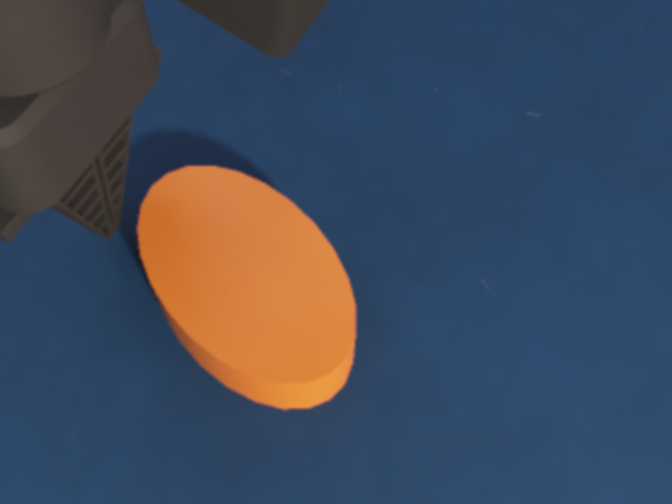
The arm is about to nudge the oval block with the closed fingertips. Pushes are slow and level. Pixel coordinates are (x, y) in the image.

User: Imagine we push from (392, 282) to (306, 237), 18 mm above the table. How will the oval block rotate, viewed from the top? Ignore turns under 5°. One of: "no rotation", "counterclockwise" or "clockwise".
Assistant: counterclockwise

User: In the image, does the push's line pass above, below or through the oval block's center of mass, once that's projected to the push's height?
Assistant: Above it
